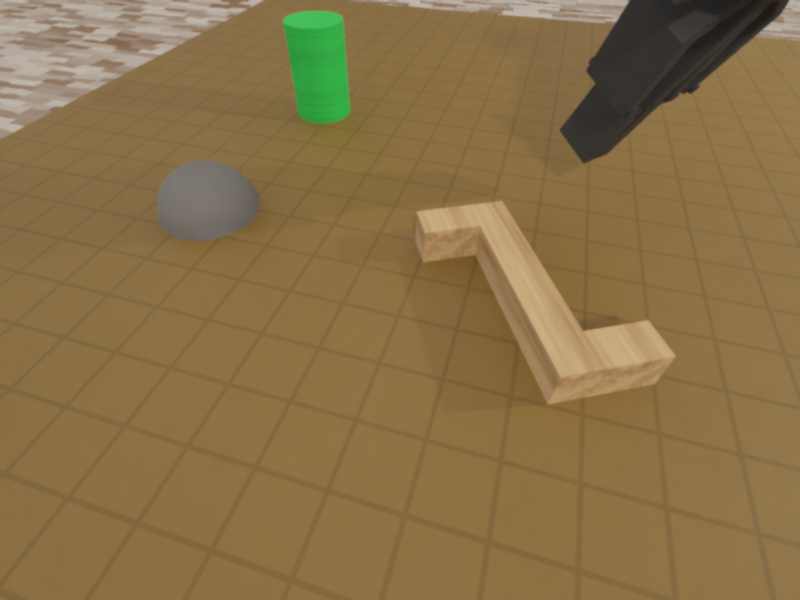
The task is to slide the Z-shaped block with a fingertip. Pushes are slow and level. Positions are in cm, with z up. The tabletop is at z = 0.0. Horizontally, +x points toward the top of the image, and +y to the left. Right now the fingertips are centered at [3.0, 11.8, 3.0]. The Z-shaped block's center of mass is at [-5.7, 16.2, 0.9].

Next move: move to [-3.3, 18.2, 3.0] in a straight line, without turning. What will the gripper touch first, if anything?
Nothing
